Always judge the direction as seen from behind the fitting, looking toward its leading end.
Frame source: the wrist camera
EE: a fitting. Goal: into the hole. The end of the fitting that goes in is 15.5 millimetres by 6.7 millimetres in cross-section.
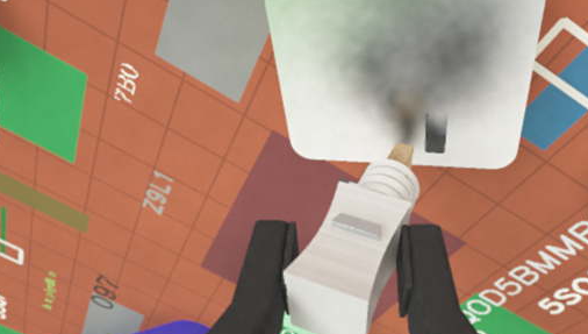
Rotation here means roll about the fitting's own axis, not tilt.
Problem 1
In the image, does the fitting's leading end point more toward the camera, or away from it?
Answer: away
